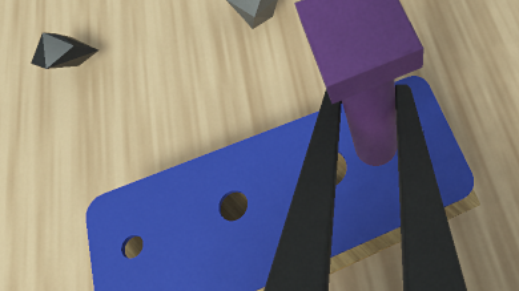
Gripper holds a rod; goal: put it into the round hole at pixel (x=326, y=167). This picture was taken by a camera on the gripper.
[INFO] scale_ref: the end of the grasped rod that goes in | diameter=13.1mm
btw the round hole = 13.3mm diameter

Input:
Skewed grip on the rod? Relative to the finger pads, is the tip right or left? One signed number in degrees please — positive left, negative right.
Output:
-4
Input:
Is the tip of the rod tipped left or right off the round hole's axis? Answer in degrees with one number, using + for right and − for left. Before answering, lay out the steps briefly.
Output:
Tip at [376, 145]
50 mm back along its center line: [366, 81]
If it were straight, that would be at [379, 84]
The difference has a component of 13.9 px left
At about 4.38 px/mm, that's 13.9 / 4.38 = 3.2 mm
Its rear end leans asin(3.2 / 50) = 4° that way, so its tip points right
Final answer: 4
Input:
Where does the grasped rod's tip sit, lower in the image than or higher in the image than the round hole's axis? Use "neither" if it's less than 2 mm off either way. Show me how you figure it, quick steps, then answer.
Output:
Tip at [376, 145], round hole at [326, 167]
Gap along the axis ≈ 21.3 mm
Pushed straight in, it lands at [375, 162]
Its miss has a component of 4.5 px up in the image
Scale that way ≈ 3.05 px/mm
Offset = 4.5 / 3.05 = 1.5 mm
Final answer: neither
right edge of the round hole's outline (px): [346, 167]
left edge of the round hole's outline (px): [307, 167]
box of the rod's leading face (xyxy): [360, 129, 392, 161]
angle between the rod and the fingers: 63 degrees
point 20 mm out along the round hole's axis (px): [323, 151]
